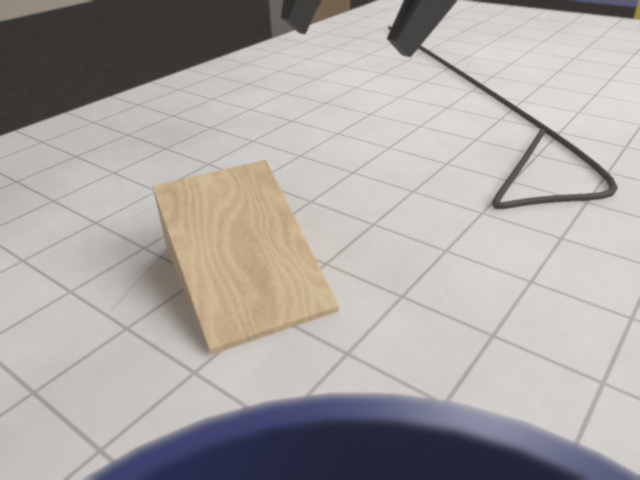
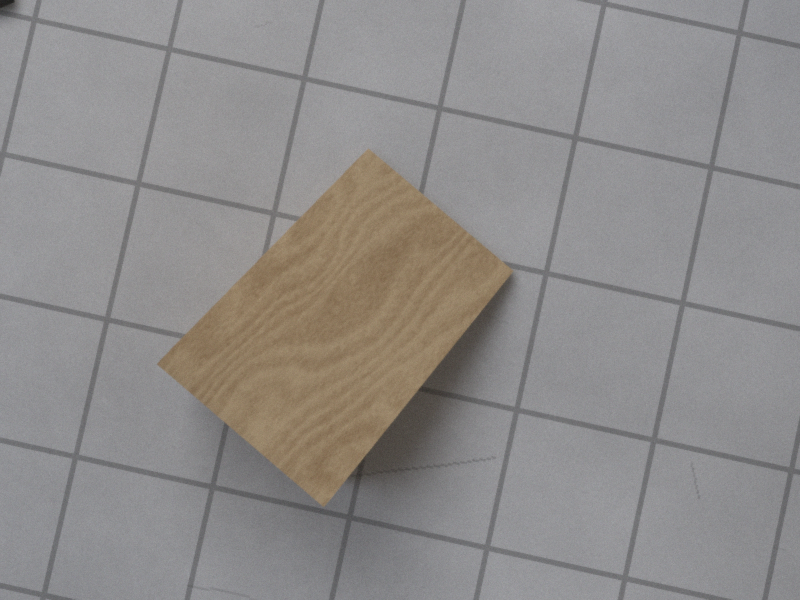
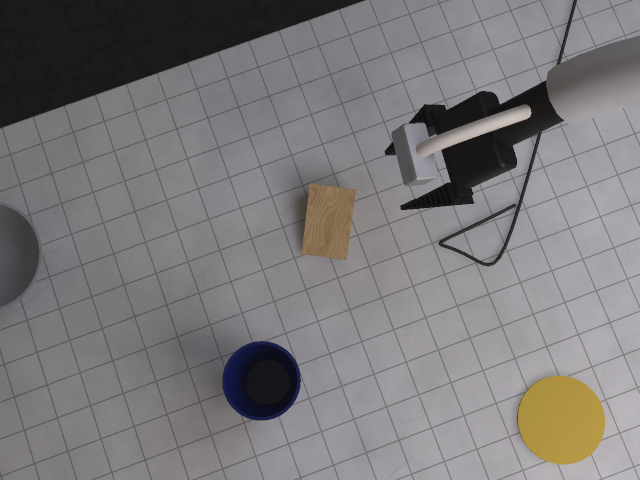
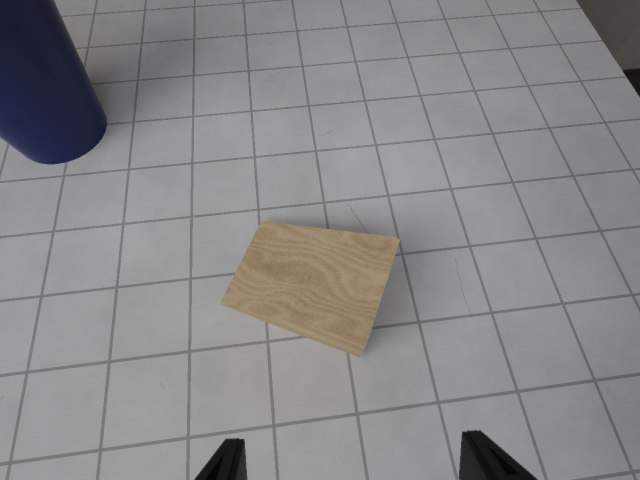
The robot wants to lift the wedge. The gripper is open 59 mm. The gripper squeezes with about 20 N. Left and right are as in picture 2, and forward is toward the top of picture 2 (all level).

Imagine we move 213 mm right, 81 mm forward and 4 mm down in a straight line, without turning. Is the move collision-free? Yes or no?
No
